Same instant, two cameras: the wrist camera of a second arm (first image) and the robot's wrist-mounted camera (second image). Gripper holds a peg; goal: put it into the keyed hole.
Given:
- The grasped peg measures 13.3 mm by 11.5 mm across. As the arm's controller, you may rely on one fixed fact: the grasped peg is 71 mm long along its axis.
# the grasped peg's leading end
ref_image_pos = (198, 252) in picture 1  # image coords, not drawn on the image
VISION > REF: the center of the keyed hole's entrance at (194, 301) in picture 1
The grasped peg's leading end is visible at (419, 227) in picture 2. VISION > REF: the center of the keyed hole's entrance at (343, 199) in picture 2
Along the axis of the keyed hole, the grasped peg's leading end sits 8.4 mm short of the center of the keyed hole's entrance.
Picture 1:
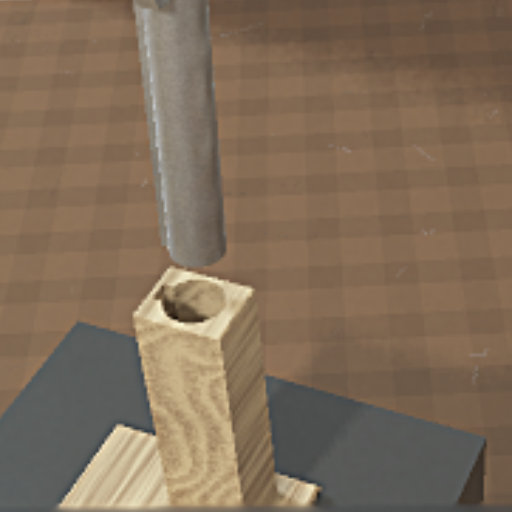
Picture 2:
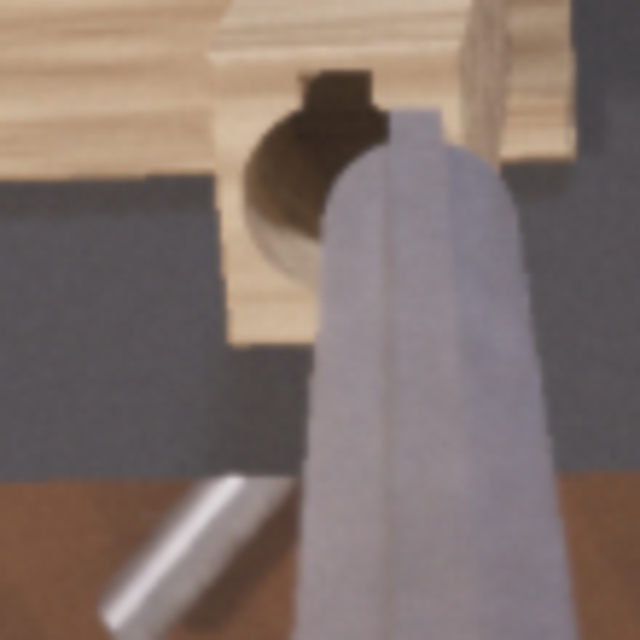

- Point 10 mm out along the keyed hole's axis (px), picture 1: (188, 263)
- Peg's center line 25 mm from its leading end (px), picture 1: (188, 145)
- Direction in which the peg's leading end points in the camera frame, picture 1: [0.02, 0.77, 0.63]
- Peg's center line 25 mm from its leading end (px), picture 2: (425, 388)
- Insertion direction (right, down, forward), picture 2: [0.17, -0.35, 0.92]
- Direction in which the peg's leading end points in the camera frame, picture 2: [0.09, -0.35, 0.93]
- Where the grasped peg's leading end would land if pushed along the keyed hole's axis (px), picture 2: (428, 183)
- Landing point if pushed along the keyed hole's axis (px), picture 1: (202, 283)
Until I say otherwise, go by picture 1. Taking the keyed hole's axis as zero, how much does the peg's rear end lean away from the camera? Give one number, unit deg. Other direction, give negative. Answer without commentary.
+4
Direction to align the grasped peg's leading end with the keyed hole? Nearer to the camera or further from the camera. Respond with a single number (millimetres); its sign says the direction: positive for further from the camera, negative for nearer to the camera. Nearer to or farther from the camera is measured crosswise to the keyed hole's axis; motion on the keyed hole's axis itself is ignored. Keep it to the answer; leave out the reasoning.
-5.0
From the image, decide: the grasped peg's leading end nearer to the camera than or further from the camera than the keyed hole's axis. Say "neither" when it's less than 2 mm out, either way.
Further
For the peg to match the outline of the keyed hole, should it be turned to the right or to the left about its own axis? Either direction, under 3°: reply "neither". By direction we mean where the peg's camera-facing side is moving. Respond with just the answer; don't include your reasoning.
neither
